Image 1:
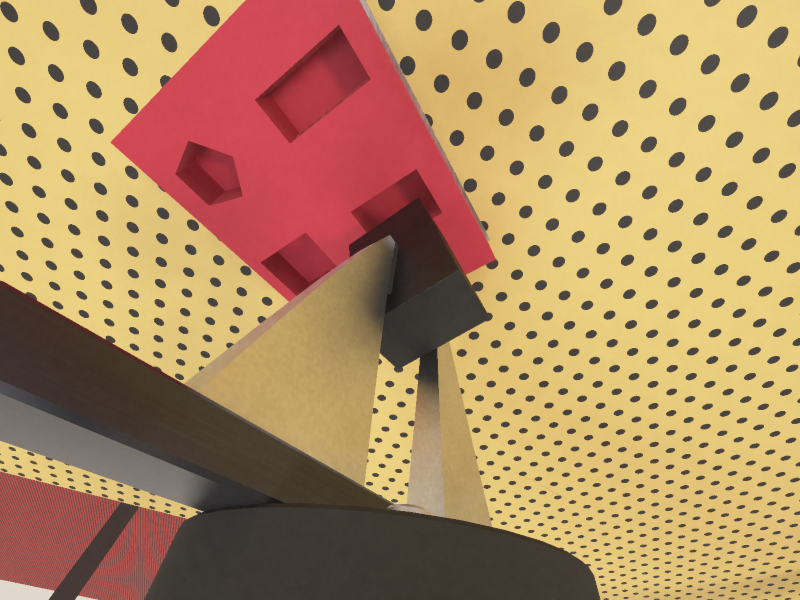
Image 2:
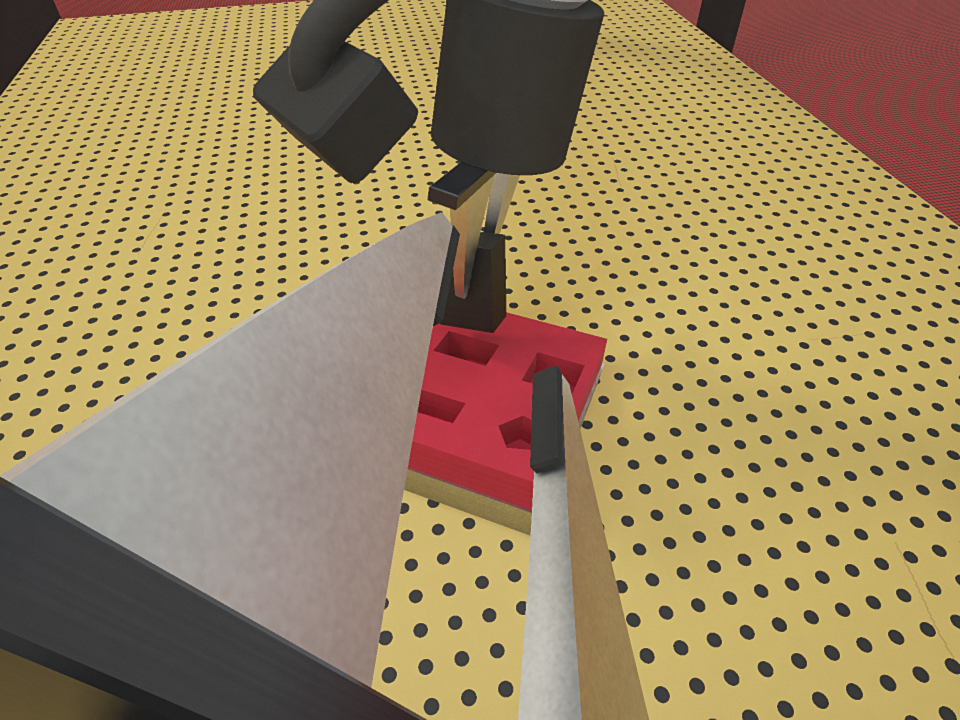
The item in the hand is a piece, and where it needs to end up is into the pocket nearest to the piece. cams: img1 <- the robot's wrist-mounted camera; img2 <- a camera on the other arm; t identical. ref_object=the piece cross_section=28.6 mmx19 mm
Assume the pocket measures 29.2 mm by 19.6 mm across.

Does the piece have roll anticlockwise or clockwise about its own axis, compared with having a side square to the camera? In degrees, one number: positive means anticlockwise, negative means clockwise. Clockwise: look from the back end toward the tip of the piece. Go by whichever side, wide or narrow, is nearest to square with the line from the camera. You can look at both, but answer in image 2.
-24
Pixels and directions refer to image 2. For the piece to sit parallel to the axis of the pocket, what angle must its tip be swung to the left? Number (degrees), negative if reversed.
5
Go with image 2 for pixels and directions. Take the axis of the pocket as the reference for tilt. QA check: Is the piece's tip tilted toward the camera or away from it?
The tip is tilted 6° toward the camera.
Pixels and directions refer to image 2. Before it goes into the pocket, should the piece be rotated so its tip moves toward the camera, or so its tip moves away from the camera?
It should be rotated so its tip moves away from the camera.
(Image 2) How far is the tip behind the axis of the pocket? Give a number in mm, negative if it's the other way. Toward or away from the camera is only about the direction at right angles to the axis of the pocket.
2.3
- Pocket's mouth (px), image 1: (396, 212)
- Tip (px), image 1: (397, 241)
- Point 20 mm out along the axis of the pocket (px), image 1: (397, 237)
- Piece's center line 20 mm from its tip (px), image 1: (408, 273)
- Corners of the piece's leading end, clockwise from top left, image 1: (348, 244), (418, 196), (445, 238), (380, 280)
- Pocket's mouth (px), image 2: (466, 347)
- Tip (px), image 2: (473, 320)
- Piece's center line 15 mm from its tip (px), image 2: (472, 293)
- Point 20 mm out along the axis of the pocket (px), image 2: (468, 315)
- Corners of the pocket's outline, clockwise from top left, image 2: (448, 330), (499, 345), (485, 366), (433, 350)
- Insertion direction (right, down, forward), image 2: [-0.05, 0.79, 0.61]
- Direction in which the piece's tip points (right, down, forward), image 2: [0.04, 0.85, 0.53]
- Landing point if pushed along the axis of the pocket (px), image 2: (472, 345)
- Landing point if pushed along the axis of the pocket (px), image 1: (397, 221)
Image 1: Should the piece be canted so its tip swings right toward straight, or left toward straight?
Right
